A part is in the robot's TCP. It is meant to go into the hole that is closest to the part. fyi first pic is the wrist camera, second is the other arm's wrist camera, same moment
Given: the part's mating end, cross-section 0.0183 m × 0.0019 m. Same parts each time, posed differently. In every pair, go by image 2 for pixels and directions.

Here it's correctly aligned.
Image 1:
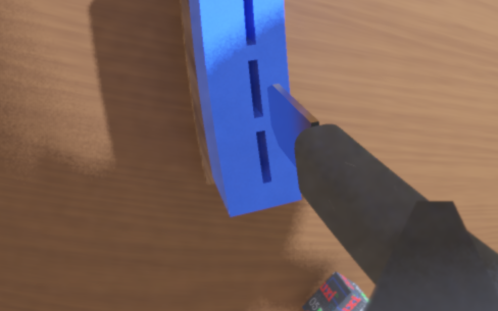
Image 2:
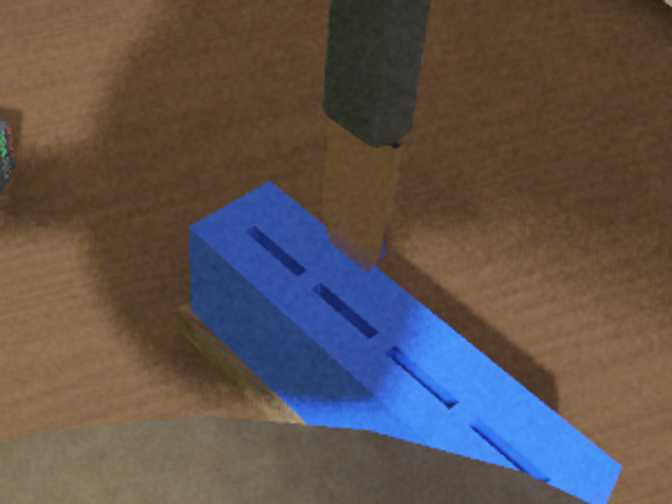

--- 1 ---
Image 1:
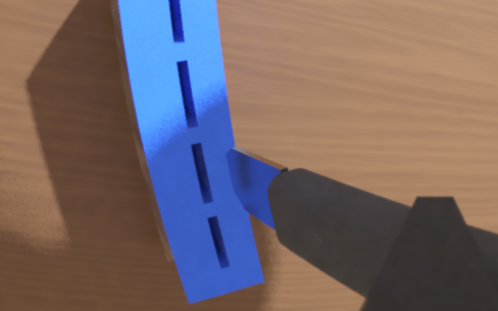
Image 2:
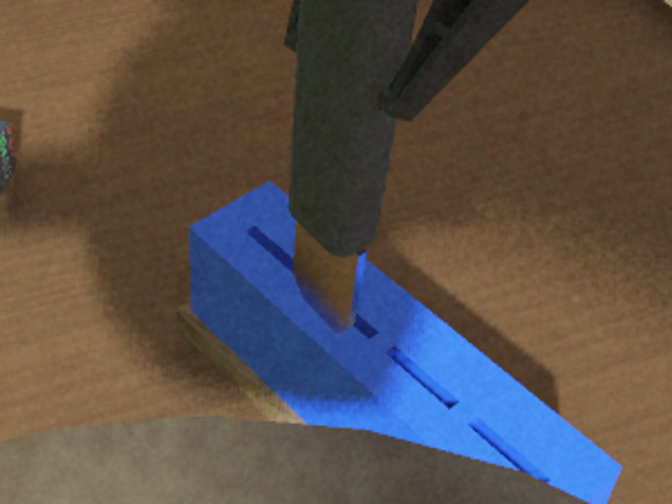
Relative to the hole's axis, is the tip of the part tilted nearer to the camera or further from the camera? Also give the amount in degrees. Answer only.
12° further
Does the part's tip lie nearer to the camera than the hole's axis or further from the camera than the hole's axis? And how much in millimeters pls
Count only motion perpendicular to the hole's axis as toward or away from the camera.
6.2 mm nearer
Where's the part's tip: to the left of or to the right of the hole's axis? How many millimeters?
5.2 mm left
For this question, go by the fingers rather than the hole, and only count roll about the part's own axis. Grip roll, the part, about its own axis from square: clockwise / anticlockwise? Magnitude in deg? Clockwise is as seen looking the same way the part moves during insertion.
1° clockwise
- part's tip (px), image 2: (321, 314)
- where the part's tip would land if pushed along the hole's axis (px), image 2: (319, 327)
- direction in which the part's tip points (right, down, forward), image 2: [0.04, 0.58, 0.81]
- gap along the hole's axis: 4.7 mm

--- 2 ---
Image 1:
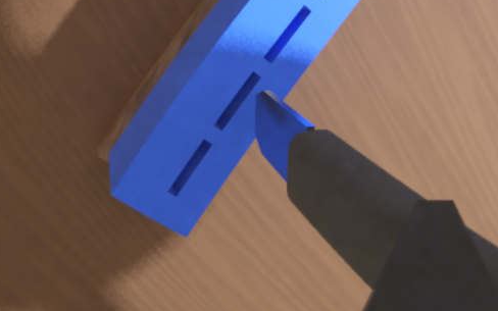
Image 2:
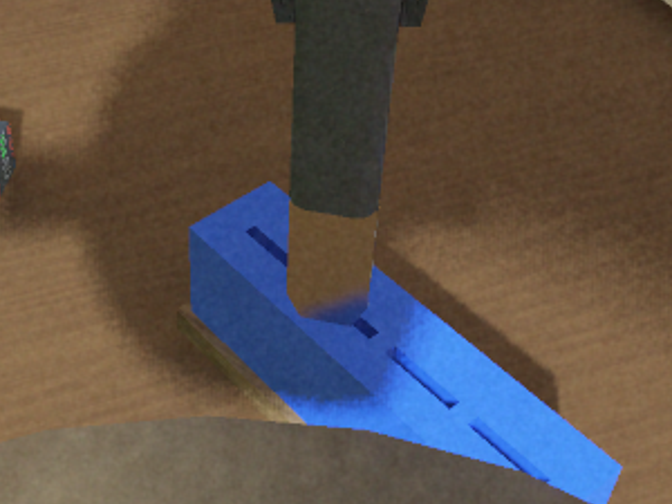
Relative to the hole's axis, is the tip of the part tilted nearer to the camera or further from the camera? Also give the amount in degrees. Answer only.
1° further
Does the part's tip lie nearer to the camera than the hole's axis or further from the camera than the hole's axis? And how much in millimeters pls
5.2 mm nearer
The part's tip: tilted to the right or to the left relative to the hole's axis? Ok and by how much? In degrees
1° right
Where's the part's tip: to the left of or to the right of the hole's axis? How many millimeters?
4.0 mm left
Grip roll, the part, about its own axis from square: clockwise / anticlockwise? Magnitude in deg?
9° clockwise
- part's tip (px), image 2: (325, 320)
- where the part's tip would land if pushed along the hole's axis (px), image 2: (325, 325)
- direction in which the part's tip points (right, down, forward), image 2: [0.04, 0.73, 0.68]
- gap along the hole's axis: 1.7 mm

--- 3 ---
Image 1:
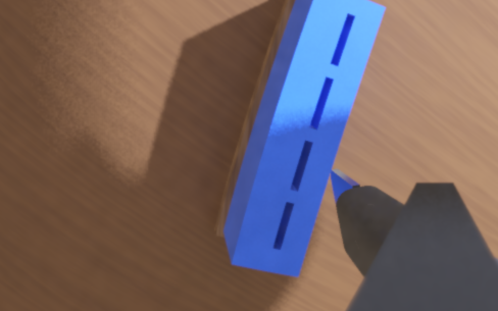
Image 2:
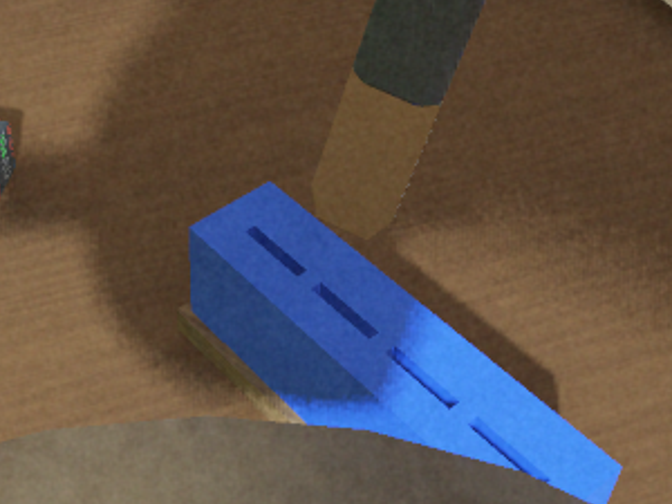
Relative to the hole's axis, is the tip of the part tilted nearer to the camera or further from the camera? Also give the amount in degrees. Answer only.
3° nearer
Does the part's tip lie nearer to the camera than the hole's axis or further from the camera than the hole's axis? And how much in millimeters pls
3.1 mm nearer
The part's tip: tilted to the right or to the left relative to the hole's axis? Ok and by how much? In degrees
11° left
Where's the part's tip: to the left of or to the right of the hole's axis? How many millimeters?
2.4 mm left
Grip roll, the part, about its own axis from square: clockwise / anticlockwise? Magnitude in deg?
2° anticlockwise
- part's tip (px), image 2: (342, 227)
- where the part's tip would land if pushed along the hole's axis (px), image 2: (333, 318)
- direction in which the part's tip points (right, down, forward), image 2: [-0.18, 0.74, 0.65]
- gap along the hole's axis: 30.3 mm

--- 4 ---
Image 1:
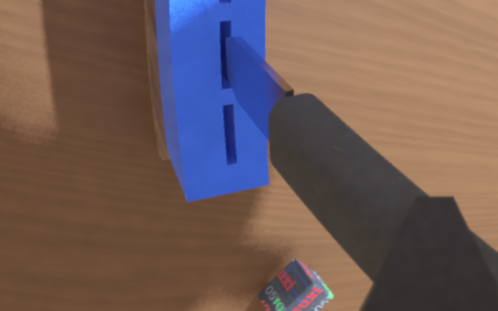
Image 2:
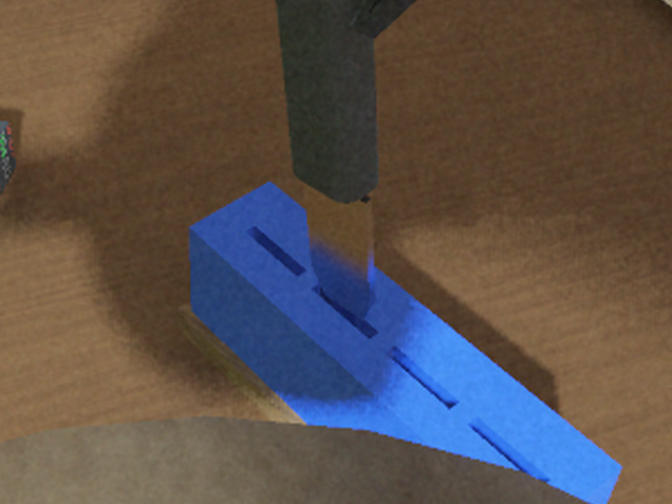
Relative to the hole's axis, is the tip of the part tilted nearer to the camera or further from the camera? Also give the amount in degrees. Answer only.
0°
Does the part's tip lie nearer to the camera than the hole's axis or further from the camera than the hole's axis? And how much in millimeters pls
0.1 mm nearer
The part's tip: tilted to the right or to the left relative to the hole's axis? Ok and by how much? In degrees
7° right
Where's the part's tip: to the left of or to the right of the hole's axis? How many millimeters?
0.1 mm left
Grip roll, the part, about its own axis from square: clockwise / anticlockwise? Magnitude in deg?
1° anticlockwise
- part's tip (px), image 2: (344, 306)
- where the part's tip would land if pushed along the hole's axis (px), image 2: (344, 310)
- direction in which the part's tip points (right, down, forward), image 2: [0.14, 0.75, 0.64]
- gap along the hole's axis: 1.5 mm
